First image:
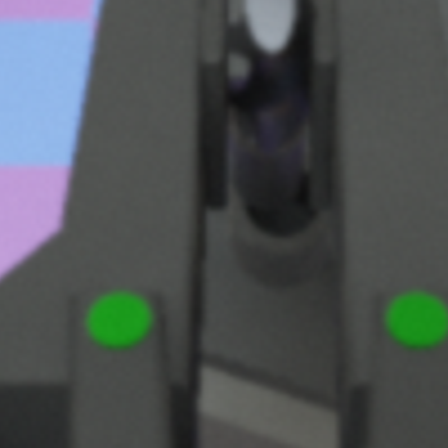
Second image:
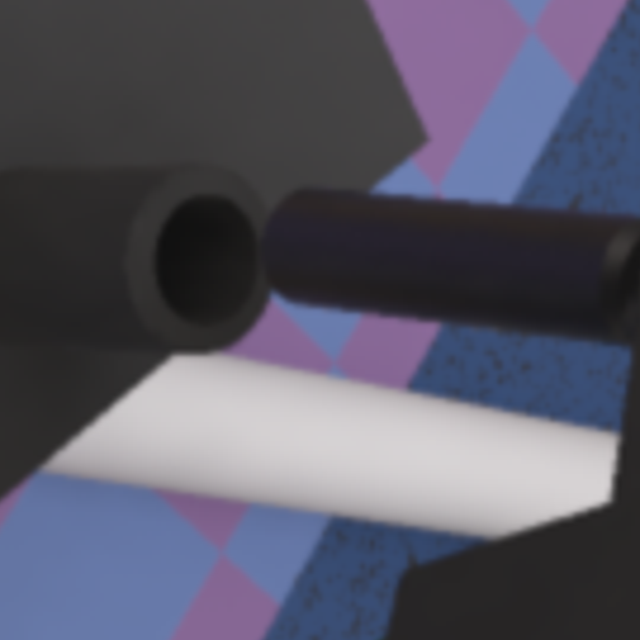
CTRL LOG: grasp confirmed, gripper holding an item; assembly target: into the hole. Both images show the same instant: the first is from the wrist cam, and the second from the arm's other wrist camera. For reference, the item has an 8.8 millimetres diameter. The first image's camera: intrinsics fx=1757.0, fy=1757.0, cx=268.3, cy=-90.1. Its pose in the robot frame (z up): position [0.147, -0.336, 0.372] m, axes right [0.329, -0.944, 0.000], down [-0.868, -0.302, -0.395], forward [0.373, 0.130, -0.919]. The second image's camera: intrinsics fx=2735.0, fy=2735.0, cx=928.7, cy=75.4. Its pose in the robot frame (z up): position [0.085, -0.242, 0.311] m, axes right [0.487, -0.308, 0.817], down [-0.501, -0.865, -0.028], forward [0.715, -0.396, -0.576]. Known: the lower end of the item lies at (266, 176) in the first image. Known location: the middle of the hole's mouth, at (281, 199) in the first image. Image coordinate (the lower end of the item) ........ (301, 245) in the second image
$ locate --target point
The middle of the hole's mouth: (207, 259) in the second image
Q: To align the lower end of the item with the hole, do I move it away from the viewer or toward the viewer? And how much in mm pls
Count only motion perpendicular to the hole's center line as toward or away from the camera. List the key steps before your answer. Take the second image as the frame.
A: The second image: leading end at (301, 245), hole at (207, 259)
The first image: leading end at (266, 176), hole at (281, 199)
Let g be the gap along the axis, d the offset away from the second image's camera, and s the offset downward in the second image
s ≈ -1.1 mm
In the second image it looks 6.6 mm out along the axis: 0.64 g + 0.77 d = 6.6
In the first image it looks -2.0 mm across the axis (right is positive): 0.78 d + 0.63 s = -2.0
Solving: g = 12.3 mm, d = -1.7 mm
Answer: 1.7 mm away

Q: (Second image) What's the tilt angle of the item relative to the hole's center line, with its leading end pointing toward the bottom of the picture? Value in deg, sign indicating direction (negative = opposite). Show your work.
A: Leading end at (301, 245)
30 mm back along its center line: (594, 277)
If it were straight, that would be at (608, 249)
The difference has a component of 27.8 px toward the bottom of the picture
At about 15.02 px/mm, that's 27.8 / 15.02 = 1.9 mm
Its back end leans asin(1.9 / 30) = 4° that way, so its leading end points toward the top of the picture
Answer: -4

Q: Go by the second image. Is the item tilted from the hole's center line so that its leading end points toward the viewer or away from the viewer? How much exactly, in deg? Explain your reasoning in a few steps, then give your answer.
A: If it were straight, the item would be seen about 42° from end-on
It's seen about 40° from end-on
Its back end leans 42 - 40 = 2° toward the viewer, so its leading end points away from the viewer
Answer: 2° away

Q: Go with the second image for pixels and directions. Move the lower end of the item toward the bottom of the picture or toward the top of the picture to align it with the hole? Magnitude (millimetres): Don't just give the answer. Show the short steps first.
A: Leading end at (301, 245), hole at (207, 259)
Gap along the axis ≈ 12.2 mm
Pushed straight in, it lands at (191, 244)
Its miss has a component of 15.0 px toward the top of the picture
Scale that way ≈ 13.18 px/mm
Offset = 15.0 / 13.18 = 1.1 mm
Answer: 1.1 mm down
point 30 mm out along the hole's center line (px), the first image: (283, 136)
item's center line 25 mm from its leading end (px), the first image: (267, 135)
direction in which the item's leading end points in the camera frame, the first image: [0.00, 0.33, 0.95]
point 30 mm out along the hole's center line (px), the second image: (493, 264)
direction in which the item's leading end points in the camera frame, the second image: [-0.79, -0.03, 0.61]
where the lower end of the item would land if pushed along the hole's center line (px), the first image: (266, 199)

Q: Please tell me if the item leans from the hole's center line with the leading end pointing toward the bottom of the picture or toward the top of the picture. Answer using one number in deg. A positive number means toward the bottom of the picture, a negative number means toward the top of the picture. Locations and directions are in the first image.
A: -4

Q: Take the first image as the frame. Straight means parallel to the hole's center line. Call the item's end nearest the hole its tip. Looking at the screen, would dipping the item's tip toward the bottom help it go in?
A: Yes
